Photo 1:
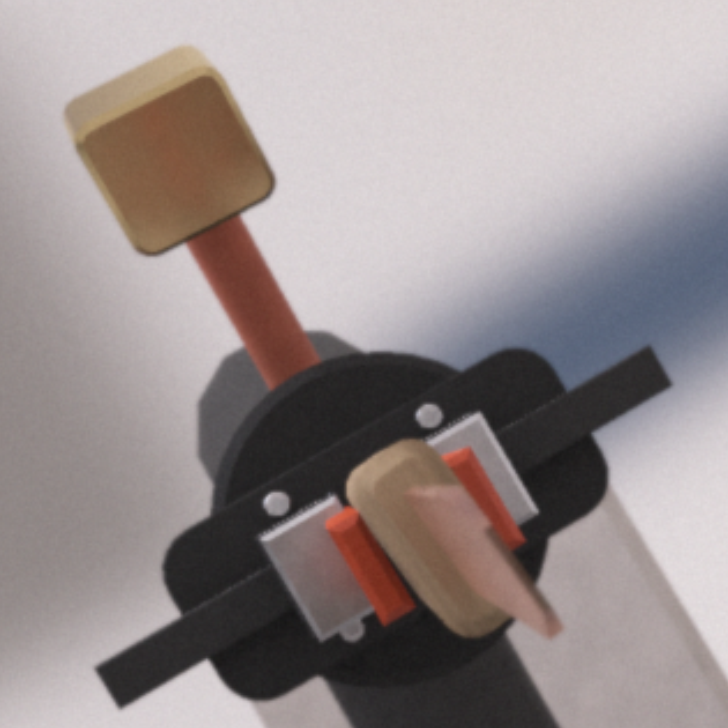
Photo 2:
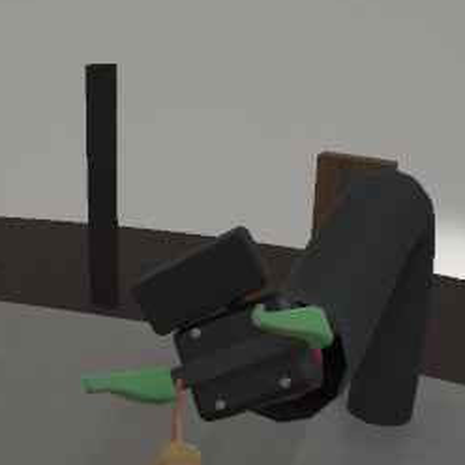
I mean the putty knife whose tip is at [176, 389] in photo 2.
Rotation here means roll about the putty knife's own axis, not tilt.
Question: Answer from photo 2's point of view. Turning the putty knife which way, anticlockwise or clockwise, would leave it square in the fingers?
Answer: anticlockwise

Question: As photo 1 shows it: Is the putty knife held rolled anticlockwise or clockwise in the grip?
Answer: anticlockwise
